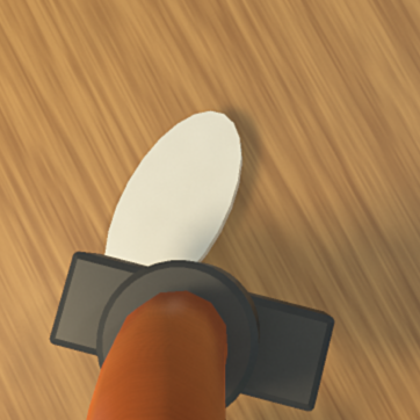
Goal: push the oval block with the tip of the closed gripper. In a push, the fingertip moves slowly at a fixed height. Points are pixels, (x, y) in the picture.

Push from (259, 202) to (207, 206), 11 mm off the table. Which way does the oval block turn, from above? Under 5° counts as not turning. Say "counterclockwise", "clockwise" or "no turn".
no turn
